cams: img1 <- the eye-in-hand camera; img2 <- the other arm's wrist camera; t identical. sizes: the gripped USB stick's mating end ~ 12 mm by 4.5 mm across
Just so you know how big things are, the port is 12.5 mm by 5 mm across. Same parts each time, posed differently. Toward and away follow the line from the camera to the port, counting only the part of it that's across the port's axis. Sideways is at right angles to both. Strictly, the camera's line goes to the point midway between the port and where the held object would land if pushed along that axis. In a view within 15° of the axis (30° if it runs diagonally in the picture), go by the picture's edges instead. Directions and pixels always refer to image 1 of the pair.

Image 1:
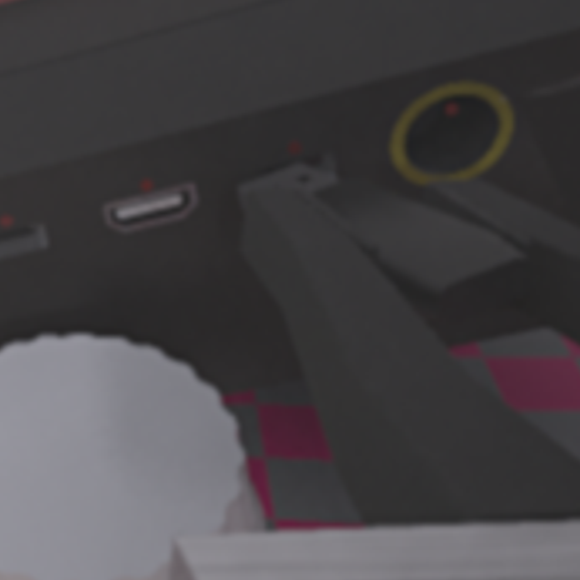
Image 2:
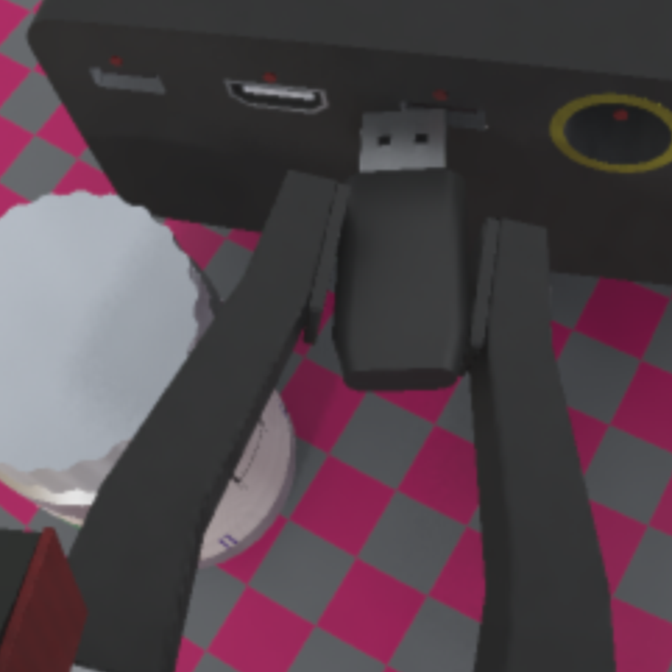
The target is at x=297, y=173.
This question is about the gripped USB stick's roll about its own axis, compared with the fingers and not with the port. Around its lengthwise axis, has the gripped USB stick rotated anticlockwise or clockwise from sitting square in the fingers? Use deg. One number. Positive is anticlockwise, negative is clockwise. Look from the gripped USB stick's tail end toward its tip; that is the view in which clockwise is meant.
17
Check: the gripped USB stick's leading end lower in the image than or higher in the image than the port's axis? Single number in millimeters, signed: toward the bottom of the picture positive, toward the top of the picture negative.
5
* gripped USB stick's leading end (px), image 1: x=270, y=185
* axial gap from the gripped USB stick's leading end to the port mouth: 1 mm

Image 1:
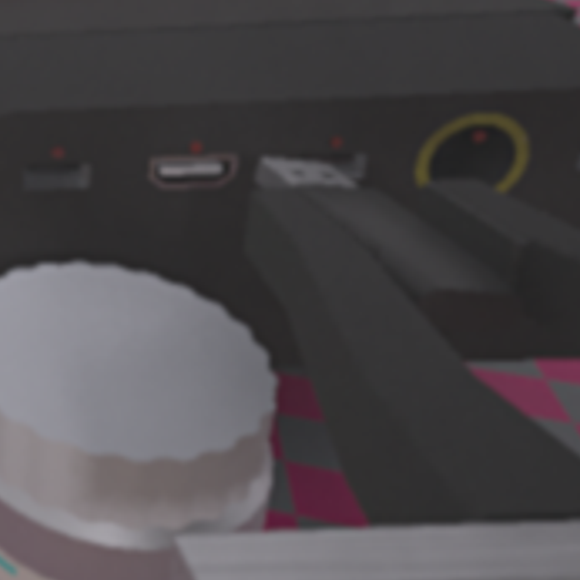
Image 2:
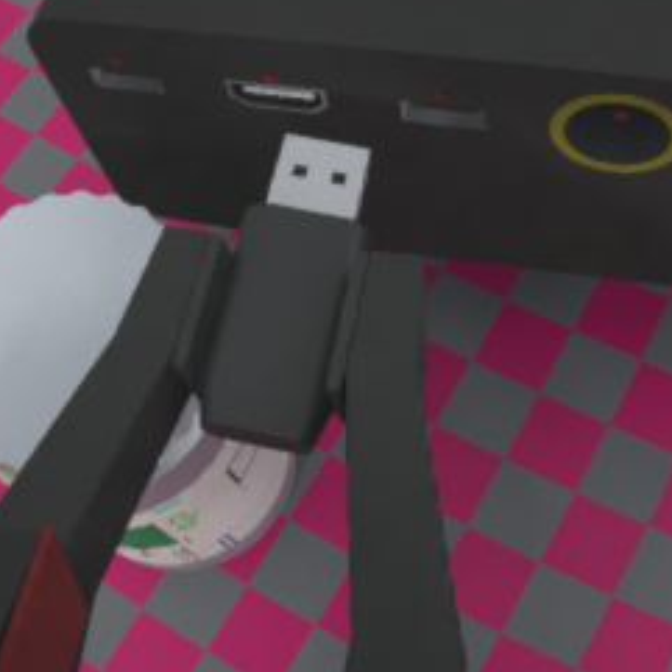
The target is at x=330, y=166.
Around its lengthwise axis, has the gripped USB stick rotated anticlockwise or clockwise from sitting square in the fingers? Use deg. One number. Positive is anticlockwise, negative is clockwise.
-9
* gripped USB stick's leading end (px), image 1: x=290, y=172
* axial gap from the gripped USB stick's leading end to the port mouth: 11 mm

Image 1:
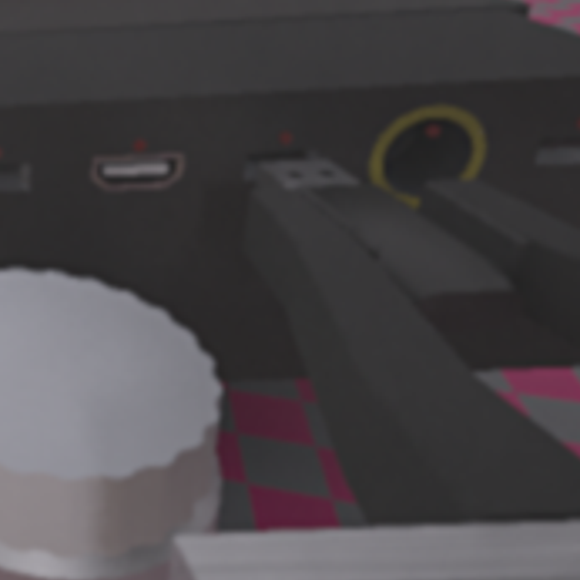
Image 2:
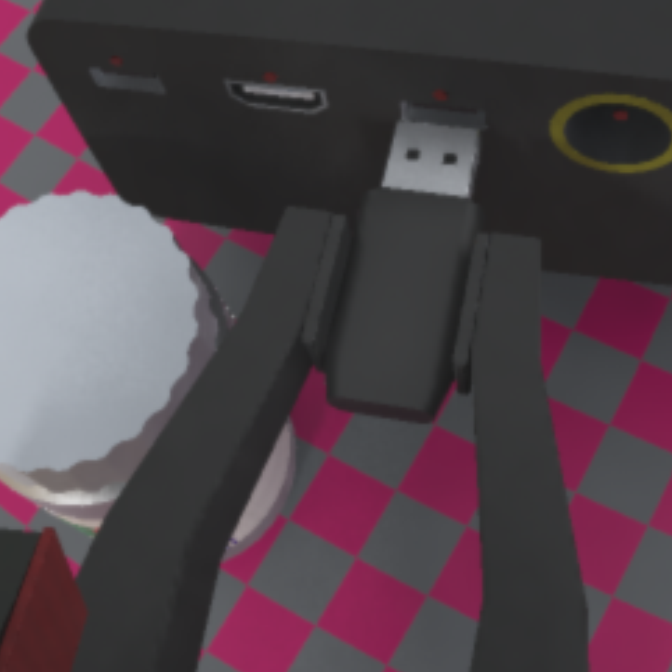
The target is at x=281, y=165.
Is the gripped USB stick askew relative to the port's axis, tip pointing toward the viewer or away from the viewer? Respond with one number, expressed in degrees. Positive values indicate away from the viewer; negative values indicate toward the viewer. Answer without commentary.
0
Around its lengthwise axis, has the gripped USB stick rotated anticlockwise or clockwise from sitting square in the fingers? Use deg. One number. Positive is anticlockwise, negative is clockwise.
0
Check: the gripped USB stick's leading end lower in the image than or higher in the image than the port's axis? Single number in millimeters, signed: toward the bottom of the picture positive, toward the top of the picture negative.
0
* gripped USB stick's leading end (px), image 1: x=290, y=172
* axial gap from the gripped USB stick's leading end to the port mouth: 3 mm

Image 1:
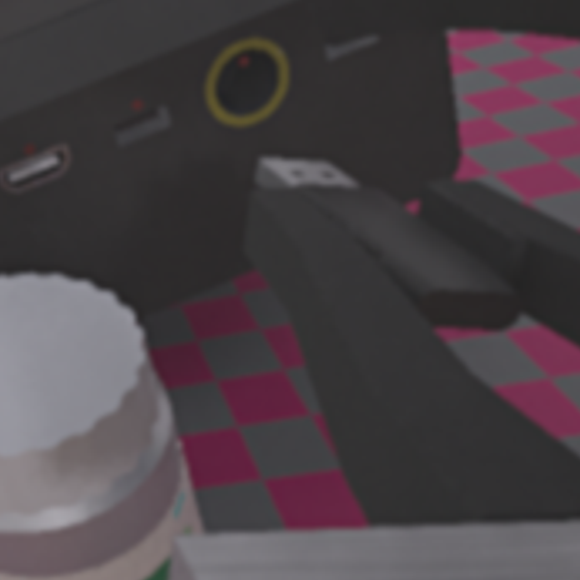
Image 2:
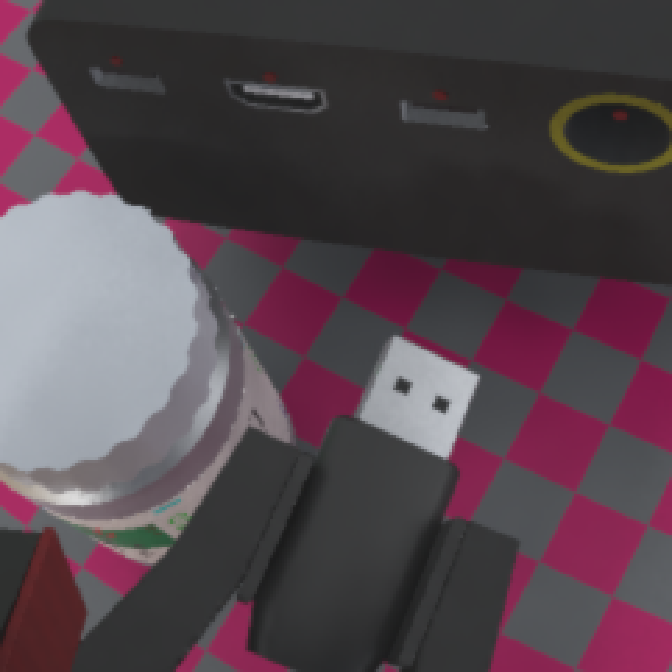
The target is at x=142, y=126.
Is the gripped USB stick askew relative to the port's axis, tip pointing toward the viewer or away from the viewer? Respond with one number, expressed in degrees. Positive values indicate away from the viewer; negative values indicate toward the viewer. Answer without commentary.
7
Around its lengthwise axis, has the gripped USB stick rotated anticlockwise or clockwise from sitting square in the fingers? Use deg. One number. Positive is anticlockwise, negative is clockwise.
-7
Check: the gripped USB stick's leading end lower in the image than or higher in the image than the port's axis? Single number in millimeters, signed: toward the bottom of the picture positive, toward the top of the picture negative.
-5
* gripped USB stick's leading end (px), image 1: x=290, y=172
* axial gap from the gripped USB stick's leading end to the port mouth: 38 mm
